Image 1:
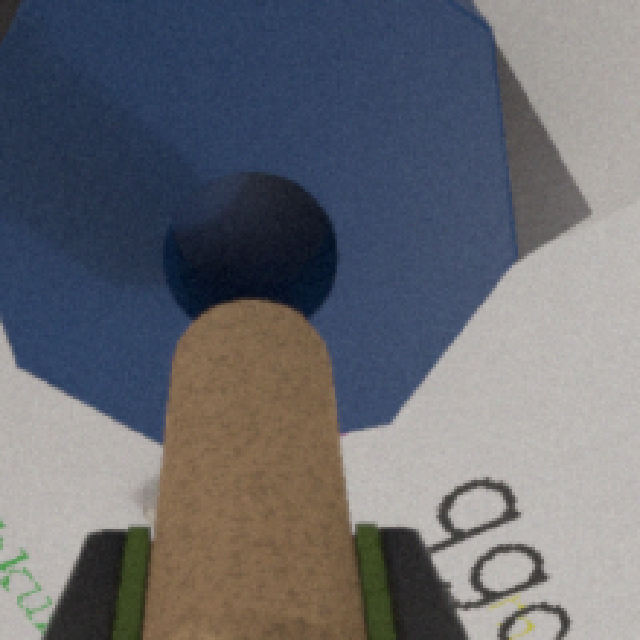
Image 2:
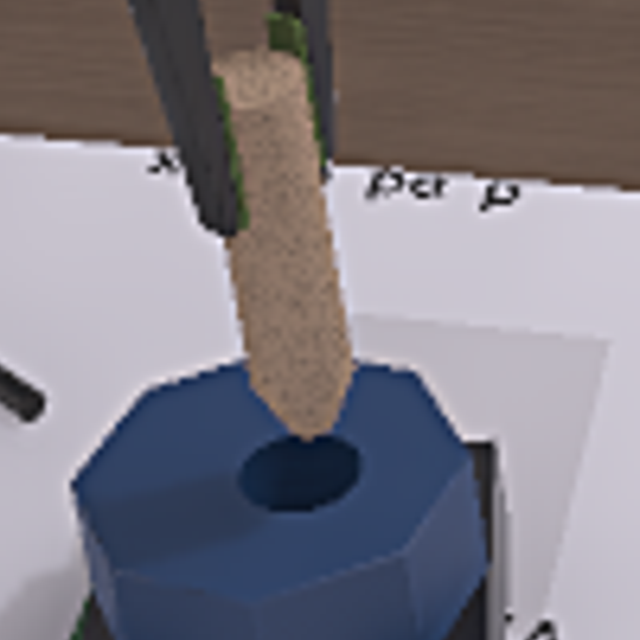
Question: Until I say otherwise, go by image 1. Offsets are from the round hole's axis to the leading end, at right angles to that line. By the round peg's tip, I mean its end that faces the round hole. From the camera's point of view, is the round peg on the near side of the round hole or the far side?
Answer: The far side.
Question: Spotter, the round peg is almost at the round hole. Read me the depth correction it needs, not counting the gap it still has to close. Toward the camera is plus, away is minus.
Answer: +5.4 mm
